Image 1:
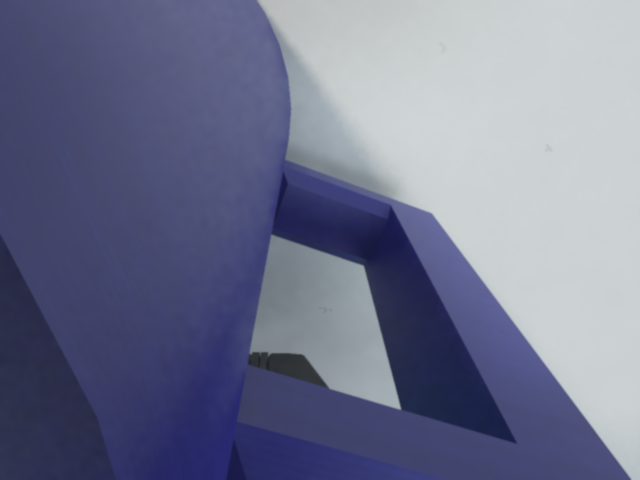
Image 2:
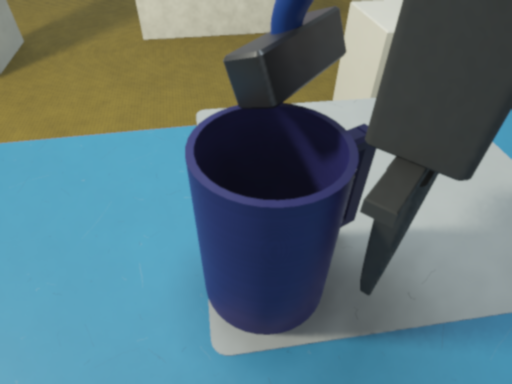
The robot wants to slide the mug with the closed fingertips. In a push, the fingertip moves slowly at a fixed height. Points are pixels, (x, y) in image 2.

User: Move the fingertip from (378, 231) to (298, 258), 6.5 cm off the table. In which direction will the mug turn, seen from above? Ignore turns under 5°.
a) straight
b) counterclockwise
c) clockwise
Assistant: c

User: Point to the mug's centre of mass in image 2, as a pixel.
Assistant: (276, 226)
